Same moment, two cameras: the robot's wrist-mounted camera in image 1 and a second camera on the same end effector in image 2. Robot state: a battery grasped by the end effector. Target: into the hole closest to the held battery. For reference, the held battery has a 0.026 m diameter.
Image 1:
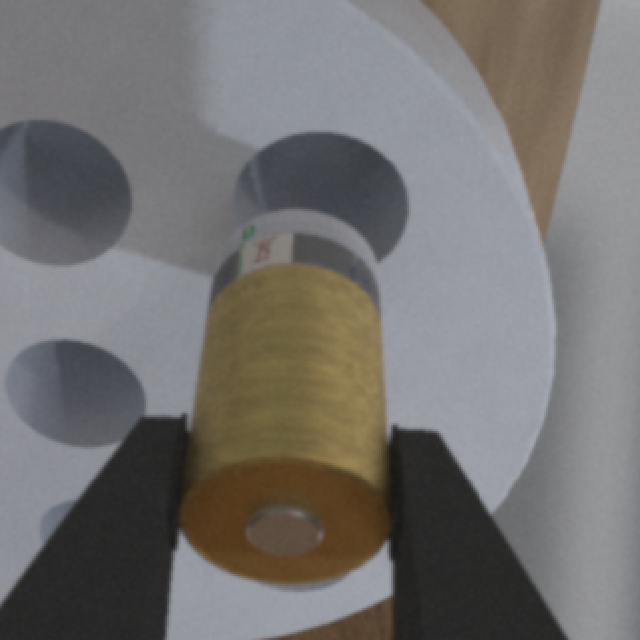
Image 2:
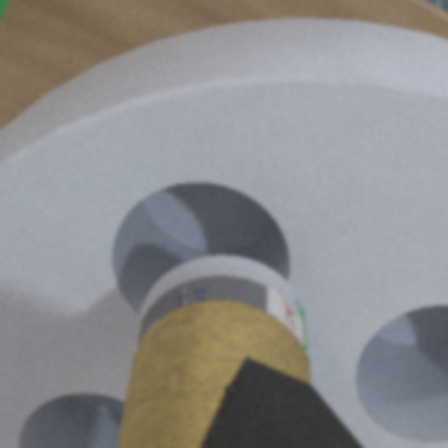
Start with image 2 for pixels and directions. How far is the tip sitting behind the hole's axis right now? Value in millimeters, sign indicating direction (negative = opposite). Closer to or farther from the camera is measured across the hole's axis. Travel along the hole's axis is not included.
4.9

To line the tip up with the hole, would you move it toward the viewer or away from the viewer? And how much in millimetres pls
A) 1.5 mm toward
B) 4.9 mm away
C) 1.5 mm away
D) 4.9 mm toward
D

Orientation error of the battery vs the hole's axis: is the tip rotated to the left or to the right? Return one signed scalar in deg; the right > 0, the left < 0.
-2
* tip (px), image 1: (296, 276)
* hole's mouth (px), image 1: (320, 209)
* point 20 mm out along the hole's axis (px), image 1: (315, 279)
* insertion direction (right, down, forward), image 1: [0.02, -0.71, 0.70]
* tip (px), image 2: (222, 328)
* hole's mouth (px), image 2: (200, 264)
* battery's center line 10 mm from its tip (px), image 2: (221, 363)
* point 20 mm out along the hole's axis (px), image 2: (189, 329)
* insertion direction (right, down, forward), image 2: [0.04, -0.57, 0.82]
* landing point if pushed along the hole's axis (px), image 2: (226, 294)
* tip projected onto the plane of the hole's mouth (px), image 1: (299, 240)
